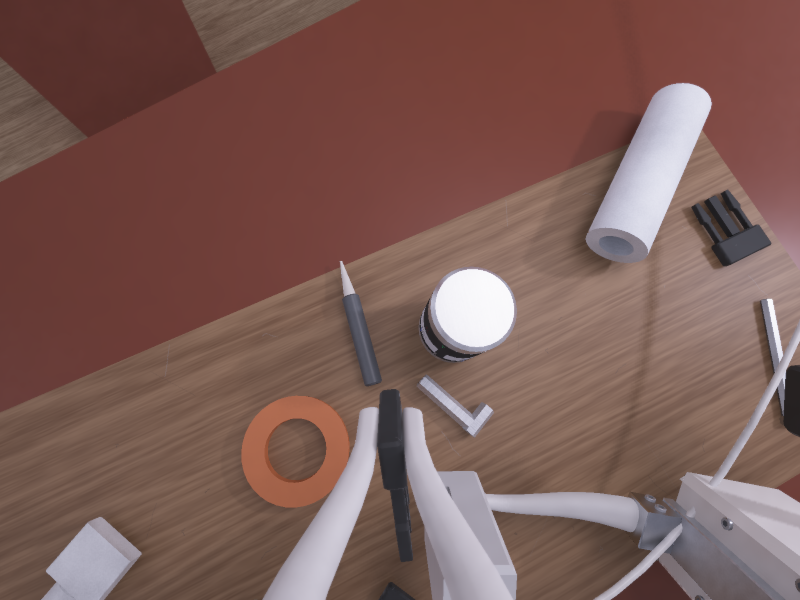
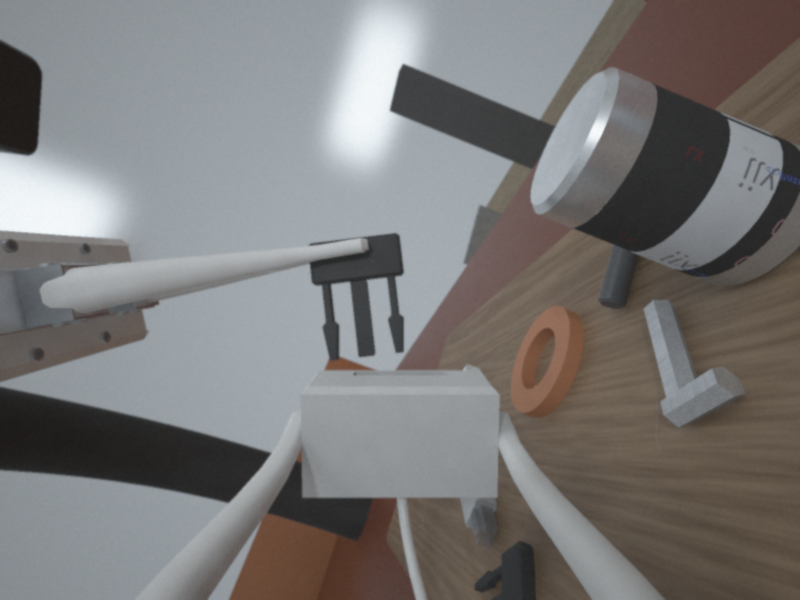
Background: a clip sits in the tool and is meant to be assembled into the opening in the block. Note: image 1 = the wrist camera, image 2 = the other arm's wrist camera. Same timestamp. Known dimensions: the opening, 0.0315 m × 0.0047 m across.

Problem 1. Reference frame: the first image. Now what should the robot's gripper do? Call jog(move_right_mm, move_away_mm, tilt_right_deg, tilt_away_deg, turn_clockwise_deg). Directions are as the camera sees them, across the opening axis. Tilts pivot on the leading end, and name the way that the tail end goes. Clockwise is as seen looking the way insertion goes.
jog(15.6, 14.4, 7, 8, -1)
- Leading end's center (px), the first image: [405, 527]
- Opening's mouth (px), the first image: [449, 510]
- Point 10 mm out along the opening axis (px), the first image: [449, 485]
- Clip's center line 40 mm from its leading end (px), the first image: [390, 425]
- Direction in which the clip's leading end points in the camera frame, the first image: [0.12, 0.96, 0.25]
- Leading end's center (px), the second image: [367, 356]
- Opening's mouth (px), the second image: [400, 373]
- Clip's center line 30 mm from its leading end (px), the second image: [358, 277]
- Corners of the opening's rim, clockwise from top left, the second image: [354, 371], [446, 371], [448, 375], [352, 375]
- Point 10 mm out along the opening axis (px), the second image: [400, 344]
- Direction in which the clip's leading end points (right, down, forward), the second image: [0.12, 0.99, -0.05]
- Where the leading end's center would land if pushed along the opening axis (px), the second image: [367, 361]
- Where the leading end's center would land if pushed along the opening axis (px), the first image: [405, 532]
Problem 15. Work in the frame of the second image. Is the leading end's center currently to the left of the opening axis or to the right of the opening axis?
Left
